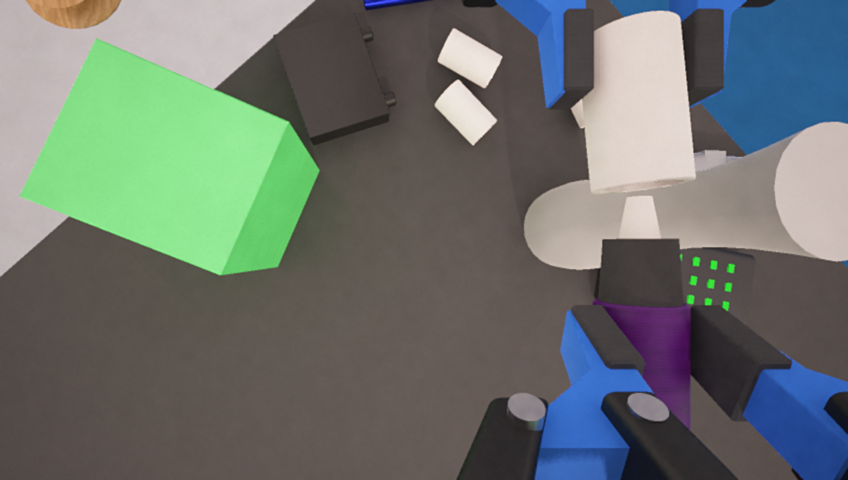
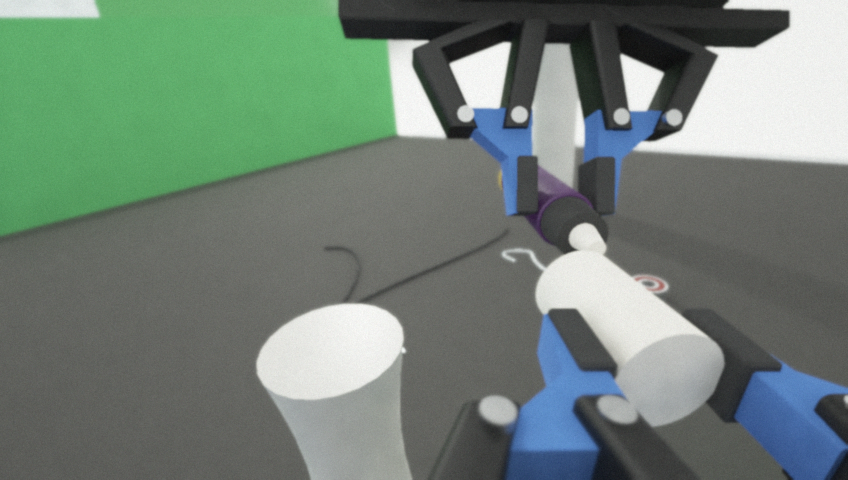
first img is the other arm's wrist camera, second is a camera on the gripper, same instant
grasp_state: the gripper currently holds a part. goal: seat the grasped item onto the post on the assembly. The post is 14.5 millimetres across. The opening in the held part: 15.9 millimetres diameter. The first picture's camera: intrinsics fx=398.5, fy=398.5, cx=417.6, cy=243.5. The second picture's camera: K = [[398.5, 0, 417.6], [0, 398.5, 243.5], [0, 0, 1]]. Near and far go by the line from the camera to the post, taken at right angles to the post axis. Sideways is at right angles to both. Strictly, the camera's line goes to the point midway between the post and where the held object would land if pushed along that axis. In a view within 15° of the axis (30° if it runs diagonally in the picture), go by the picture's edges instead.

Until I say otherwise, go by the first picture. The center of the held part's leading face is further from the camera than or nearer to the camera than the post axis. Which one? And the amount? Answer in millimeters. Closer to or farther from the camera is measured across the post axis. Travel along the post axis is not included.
9.9 mm further
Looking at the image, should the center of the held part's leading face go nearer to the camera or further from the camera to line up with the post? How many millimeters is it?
9.9 mm nearer
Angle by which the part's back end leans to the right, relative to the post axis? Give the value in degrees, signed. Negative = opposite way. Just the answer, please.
-5
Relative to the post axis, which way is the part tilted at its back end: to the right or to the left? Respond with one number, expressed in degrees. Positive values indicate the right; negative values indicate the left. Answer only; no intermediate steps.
-5
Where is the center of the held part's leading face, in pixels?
(640, 186)
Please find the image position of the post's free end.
(639, 197)
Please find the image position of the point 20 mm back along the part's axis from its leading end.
(631, 94)
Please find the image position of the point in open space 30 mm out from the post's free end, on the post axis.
(639, 42)
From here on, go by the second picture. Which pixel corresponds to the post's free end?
(596, 249)
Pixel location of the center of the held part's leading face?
(575, 287)
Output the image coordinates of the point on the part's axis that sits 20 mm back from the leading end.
(624, 338)
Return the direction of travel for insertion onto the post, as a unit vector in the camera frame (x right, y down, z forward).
[-0.02, -0.39, 0.92]
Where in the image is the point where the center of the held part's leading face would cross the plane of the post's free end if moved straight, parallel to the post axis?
(570, 280)
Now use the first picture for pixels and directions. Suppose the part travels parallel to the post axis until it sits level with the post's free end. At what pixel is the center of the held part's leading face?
(640, 201)
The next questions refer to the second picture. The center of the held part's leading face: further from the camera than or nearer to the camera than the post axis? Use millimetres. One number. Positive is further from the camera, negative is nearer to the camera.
2.4
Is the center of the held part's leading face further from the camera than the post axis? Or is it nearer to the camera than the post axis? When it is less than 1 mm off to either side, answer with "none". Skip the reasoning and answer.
further
